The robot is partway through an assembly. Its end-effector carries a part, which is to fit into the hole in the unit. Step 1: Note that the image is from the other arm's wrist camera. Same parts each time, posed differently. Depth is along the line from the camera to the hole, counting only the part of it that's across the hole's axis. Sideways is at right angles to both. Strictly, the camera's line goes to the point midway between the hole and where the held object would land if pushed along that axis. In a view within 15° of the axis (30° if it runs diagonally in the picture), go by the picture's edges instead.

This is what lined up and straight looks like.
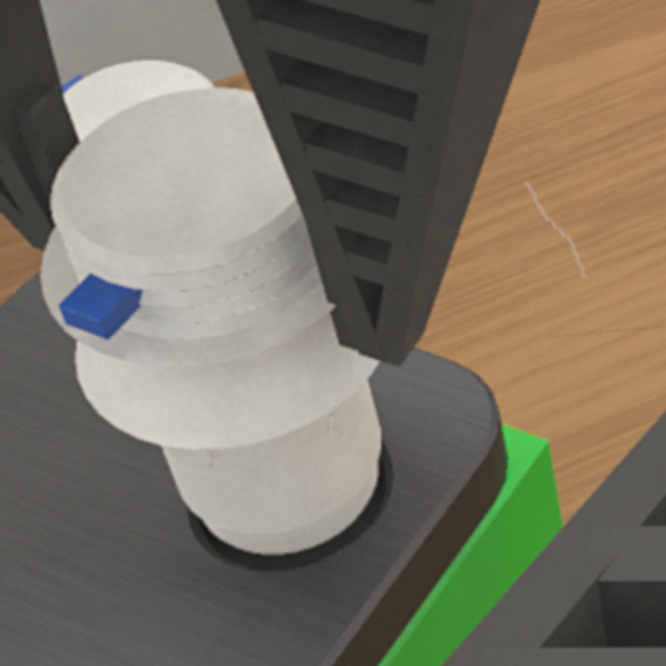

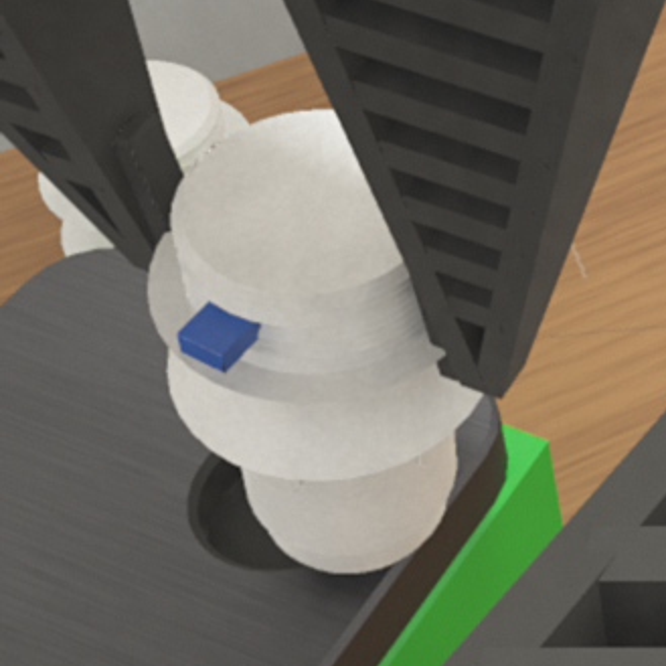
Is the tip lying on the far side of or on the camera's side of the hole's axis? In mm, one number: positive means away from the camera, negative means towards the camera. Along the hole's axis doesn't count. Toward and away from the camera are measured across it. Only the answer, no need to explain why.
-7.3

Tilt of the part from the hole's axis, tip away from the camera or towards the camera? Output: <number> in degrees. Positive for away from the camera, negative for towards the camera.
+4
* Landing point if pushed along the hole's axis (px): (361, 516)
